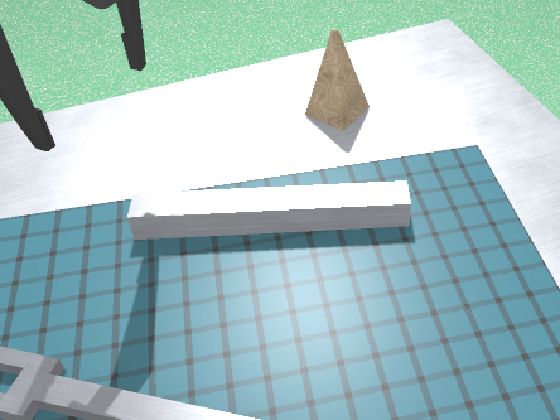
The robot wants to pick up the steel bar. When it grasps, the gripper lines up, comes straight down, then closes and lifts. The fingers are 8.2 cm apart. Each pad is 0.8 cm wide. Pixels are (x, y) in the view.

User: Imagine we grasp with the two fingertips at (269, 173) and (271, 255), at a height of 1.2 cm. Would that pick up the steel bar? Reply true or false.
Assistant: true
